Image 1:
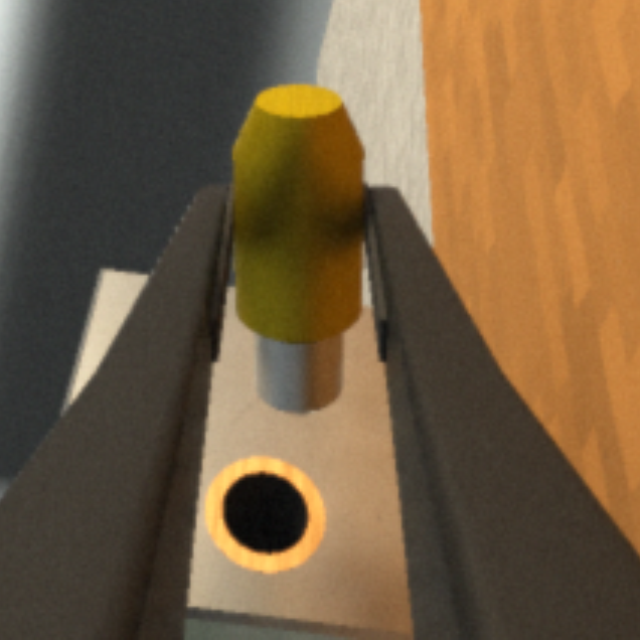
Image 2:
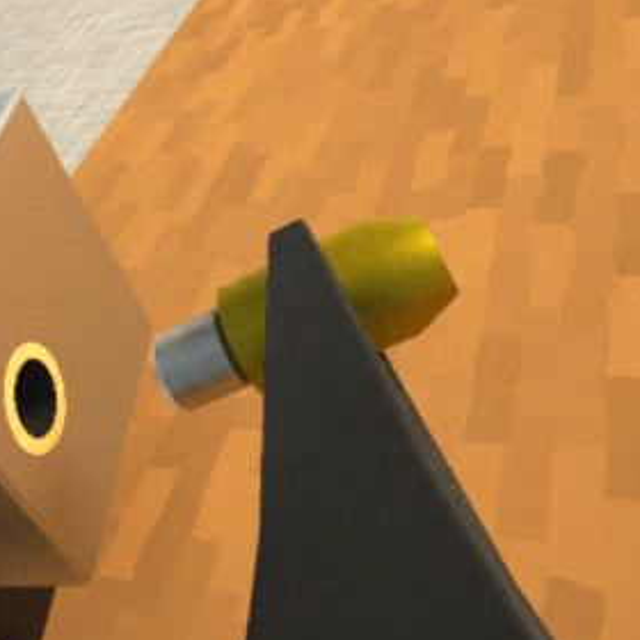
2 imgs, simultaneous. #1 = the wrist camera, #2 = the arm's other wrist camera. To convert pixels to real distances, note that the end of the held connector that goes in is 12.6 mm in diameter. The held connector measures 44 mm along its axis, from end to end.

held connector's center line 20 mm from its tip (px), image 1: (298, 264)
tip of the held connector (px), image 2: (164, 377)
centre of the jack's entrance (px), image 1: (265, 511)
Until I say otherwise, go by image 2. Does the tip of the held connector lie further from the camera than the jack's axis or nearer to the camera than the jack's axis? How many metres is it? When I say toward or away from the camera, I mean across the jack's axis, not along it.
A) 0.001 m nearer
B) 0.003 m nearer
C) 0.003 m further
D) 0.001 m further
C
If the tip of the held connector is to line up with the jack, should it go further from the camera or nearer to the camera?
nearer
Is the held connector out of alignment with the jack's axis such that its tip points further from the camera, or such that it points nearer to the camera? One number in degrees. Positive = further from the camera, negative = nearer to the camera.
-1.4
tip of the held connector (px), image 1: (298, 394)
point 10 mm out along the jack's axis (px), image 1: (275, 465)
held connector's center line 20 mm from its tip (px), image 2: (281, 325)
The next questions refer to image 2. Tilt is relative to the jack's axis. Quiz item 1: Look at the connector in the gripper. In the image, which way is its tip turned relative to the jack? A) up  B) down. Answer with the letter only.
B
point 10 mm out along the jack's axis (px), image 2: (90, 391)
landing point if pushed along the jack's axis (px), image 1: (275, 499)
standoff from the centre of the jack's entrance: 0.022 m
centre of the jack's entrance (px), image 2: (36, 397)
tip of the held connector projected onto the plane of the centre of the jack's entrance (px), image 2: (44, 392)
